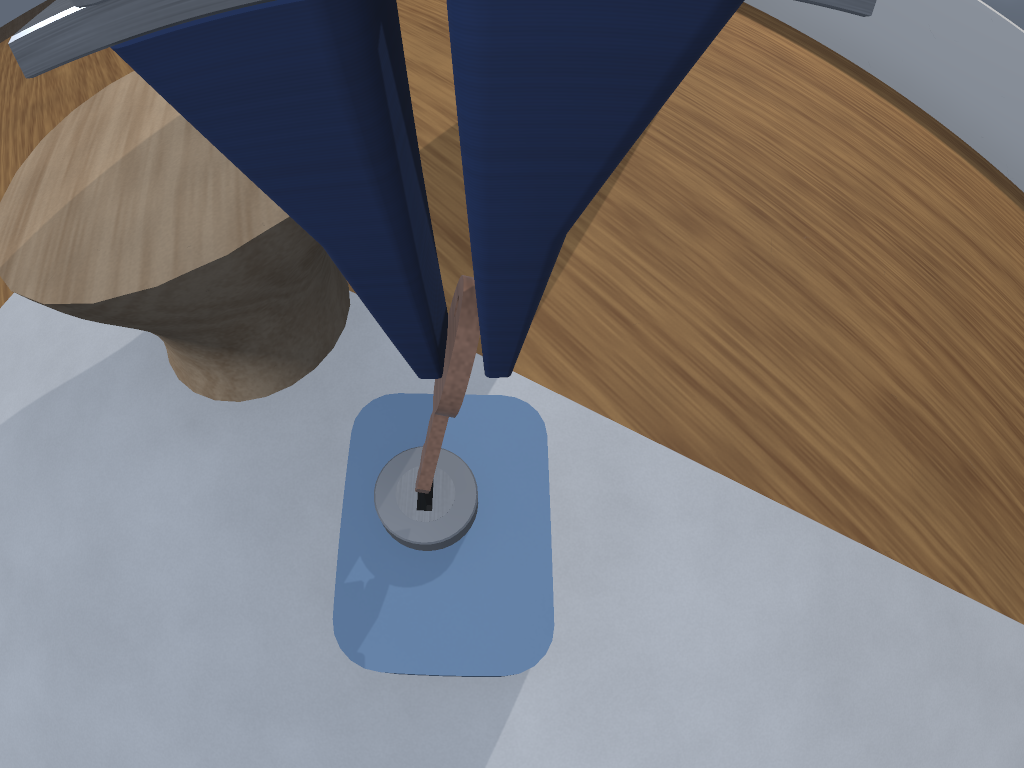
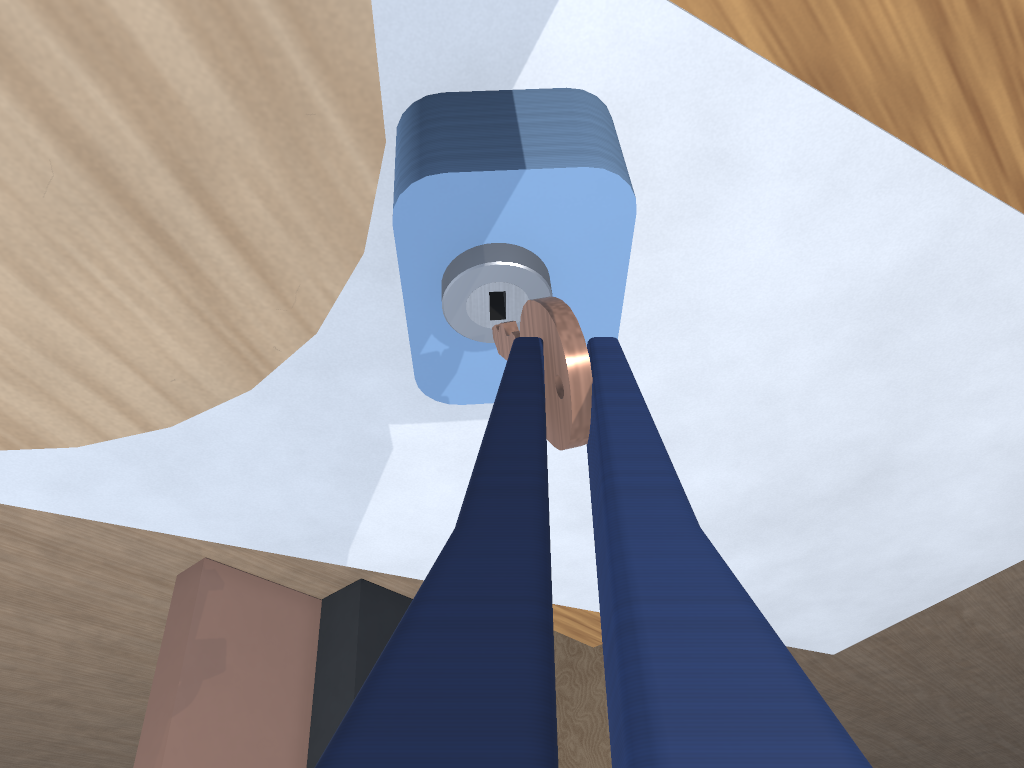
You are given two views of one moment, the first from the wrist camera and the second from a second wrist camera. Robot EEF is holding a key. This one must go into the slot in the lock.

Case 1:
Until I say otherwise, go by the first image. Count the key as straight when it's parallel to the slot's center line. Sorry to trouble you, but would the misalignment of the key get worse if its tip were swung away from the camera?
No

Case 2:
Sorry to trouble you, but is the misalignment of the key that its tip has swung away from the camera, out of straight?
No

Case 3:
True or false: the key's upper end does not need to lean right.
true

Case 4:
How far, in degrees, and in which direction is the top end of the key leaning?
22.1° to the right

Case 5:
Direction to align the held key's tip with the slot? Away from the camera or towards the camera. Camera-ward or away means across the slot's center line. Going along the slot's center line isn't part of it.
away

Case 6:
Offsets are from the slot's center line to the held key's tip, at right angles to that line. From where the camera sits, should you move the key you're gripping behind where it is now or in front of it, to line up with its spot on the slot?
Behind

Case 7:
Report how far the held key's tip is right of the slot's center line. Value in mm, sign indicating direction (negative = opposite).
-1

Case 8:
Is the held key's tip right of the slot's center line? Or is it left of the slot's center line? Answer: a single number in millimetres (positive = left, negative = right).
1

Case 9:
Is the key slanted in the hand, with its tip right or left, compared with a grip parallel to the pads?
left
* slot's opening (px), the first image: (425, 493)
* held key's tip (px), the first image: (421, 489)
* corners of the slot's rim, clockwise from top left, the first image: (418, 475), (433, 476), (432, 511), (416, 510)
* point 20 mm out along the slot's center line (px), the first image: (416, 459)
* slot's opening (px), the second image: (497, 305)
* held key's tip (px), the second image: (498, 331)
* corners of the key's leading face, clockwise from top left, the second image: (491, 327), (504, 325), (505, 335), (493, 338)
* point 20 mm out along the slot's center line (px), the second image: (503, 375)
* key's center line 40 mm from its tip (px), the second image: (566, 381)
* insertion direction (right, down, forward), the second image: [-0.07, -0.76, 0.65]
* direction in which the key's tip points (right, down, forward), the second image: [-0.29, -0.26, 0.92]
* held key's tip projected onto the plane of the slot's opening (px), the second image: (497, 310)
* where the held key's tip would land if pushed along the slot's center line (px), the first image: (424, 498)

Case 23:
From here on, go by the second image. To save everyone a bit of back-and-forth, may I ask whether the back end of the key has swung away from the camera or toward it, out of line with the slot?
Toward

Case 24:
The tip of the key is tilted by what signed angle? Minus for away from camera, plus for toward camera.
-32.0°
